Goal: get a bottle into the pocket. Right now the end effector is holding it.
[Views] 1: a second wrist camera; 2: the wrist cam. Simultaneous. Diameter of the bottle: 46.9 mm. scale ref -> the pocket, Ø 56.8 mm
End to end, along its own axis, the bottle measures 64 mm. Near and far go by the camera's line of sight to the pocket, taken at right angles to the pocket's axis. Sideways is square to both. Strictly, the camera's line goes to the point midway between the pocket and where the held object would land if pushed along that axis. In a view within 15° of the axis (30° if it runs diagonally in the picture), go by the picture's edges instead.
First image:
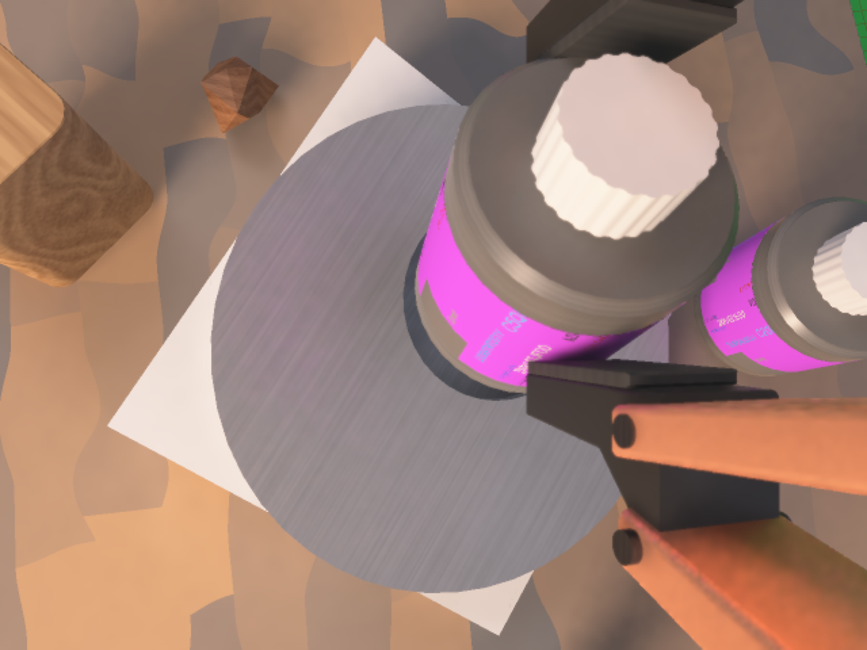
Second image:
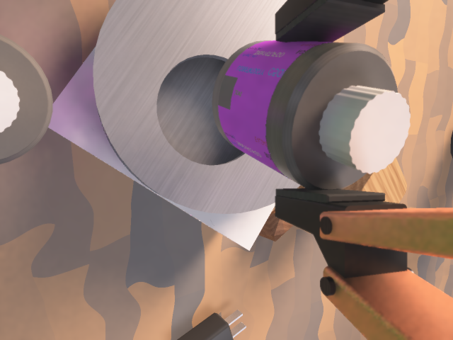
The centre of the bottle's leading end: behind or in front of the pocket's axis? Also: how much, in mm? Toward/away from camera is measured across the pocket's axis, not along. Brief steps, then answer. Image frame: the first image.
The first image: leading end at [515, 294], pocket at [499, 300]
The second image: leading end at [259, 98], pocket at [212, 110]
Let g be the gap along the axis, d the offset away from the first image's camera, and s the offset downward in the first image
s ≈ -1.0 mm
In the first image it looks 3.7 mm out along the axis: 0.42 g + 0.91 d + 0.01 s = 3.7
In the second image it looks 20.1 mm out along the axis: 0.33 g - 0.85 d + 0.42 s = 20.1
Solving: g = 33.2 mm, d = -11.2 mm
Answer: 11.2 mm in front
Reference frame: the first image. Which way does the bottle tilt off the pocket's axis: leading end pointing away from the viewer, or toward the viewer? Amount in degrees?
8 deg away
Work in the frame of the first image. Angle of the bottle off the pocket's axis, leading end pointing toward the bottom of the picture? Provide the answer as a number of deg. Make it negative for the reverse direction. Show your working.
Leading end at [515, 294]
50 mm back along its center line: [600, 176]
If it were straight, that would be at [657, 280]
The difference has a component of 109.8 px toward the top of the picture
At about 6.42 px/mm, that's 109.8 / 6.42 = 17.1 mm
Its back end leans asin(17.1 / 50) = 20° that way, so its leading end points toward the bottom of the picture
Answer: 20
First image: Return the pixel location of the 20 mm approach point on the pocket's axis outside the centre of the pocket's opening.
[533, 297]
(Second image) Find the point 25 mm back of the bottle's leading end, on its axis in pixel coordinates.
[295, 108]
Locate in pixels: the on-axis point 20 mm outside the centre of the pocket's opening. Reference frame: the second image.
[224, 102]
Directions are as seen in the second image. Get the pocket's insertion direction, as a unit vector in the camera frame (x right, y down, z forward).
[-0.32, 0.00, 0.95]
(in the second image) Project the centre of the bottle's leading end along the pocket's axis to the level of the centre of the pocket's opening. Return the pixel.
[233, 111]
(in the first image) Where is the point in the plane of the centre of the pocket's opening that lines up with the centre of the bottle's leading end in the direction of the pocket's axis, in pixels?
[462, 299]
